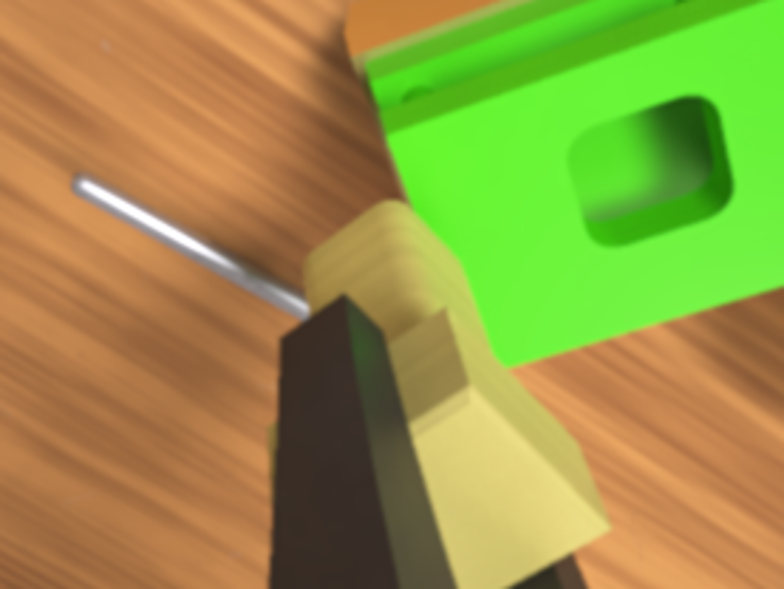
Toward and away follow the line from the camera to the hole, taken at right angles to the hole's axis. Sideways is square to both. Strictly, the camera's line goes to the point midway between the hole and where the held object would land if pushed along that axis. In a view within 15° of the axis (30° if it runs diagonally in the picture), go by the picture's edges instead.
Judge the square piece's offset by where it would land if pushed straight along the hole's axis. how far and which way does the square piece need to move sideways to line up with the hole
36.4 mm right

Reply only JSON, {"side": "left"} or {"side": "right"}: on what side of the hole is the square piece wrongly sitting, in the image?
{"side": "left"}

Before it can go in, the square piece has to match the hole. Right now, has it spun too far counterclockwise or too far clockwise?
counterclockwise
